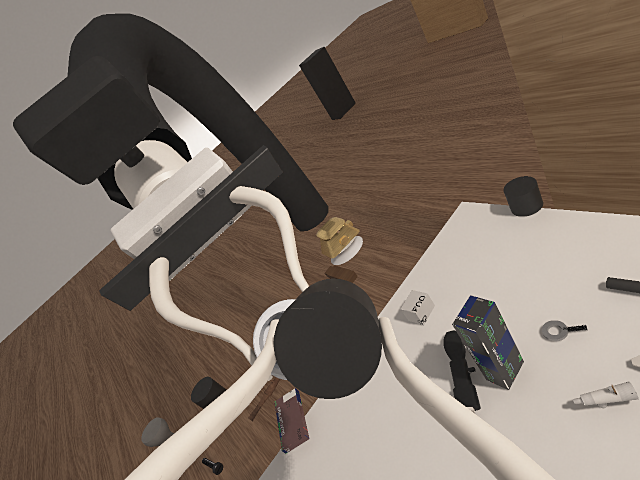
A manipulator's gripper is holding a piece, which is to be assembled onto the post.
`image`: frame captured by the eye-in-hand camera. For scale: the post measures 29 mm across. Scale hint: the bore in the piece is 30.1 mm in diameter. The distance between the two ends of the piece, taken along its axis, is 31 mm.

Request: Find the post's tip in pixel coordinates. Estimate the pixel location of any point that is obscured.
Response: (287, 339)
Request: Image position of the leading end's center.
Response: (334, 321)
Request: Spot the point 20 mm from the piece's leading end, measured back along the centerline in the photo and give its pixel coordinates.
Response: (329, 335)
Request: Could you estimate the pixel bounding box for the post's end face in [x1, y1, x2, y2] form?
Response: [254, 305, 321, 375]
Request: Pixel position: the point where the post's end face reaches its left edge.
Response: (254, 339)
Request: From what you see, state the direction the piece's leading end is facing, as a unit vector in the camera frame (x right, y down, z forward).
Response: [0.11, -0.03, 0.99]
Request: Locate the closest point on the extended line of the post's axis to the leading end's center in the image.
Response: (284, 340)
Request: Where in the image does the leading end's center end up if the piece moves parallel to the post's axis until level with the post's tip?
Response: (334, 321)
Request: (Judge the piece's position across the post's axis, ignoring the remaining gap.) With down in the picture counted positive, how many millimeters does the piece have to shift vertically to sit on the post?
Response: 7 mm
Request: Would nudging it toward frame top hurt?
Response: Yes
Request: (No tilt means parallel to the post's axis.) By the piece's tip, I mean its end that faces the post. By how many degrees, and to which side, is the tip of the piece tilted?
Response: 3.0° to the right
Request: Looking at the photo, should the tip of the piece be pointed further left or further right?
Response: It should be pointed further left.
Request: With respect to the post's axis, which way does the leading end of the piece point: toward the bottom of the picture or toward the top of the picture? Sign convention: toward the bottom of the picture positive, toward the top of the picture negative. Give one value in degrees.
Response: -14.1
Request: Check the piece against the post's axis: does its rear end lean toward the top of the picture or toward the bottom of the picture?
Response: Down
